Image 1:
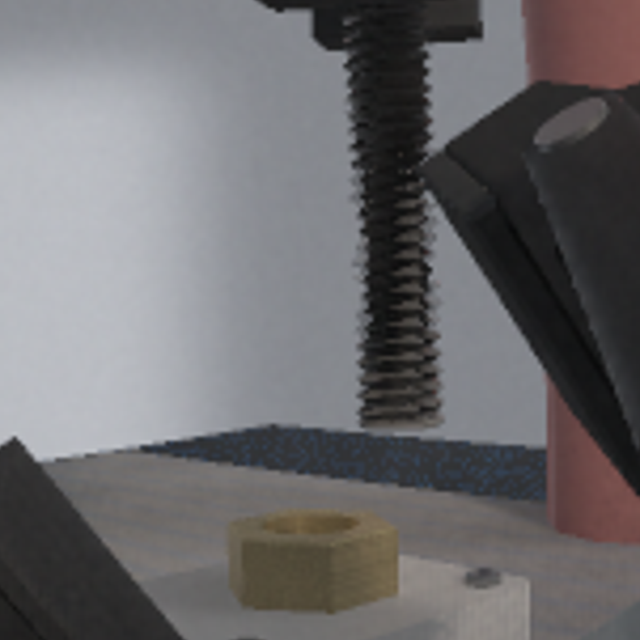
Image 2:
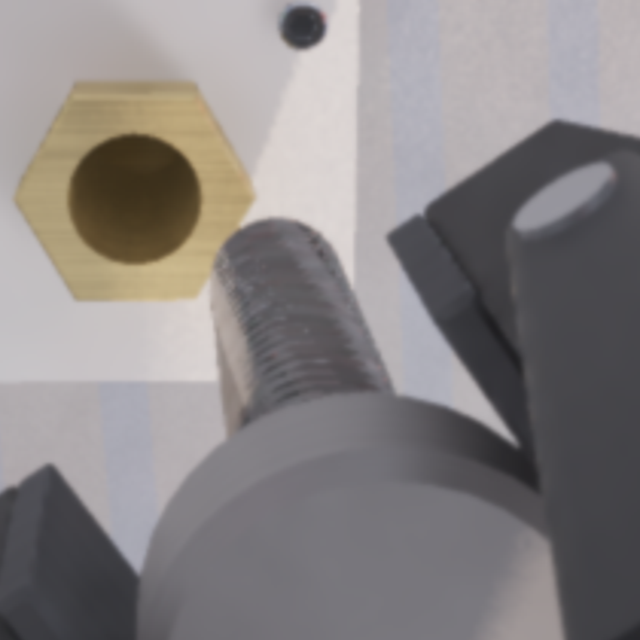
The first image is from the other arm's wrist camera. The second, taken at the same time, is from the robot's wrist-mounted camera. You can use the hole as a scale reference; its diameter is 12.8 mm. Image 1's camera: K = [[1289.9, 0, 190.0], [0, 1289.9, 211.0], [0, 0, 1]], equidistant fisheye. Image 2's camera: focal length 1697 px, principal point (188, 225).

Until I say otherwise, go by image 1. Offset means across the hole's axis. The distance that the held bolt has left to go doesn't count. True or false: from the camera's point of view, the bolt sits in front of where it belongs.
False

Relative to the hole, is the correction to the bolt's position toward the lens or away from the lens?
Toward the lens

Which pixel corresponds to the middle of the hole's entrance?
(310, 524)

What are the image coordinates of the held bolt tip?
(401, 425)

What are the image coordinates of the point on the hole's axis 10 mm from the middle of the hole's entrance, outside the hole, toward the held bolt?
(308, 448)

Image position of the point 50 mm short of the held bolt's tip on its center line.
(386, 47)

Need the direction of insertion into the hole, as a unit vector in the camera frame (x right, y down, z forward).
[0.04, 1.00, -0.03]

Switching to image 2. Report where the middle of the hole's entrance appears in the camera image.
(134, 199)

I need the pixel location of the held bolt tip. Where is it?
(275, 279)

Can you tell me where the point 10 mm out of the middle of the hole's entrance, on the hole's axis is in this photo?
(133, 223)

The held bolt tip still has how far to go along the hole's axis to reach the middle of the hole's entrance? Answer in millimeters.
12 mm

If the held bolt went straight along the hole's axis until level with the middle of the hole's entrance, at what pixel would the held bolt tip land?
(266, 247)

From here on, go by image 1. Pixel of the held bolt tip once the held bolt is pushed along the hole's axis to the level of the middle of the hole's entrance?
(402, 512)
